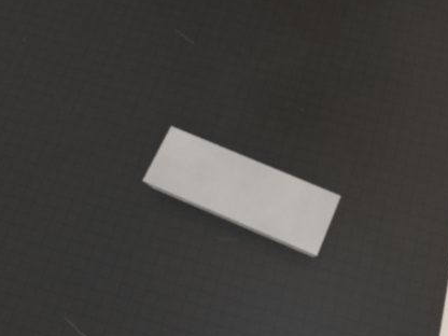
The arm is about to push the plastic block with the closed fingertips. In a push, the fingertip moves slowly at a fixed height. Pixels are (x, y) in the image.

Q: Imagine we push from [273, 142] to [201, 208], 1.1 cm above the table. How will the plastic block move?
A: It slides, and turns counterclockwise by about 20° (seen from above).
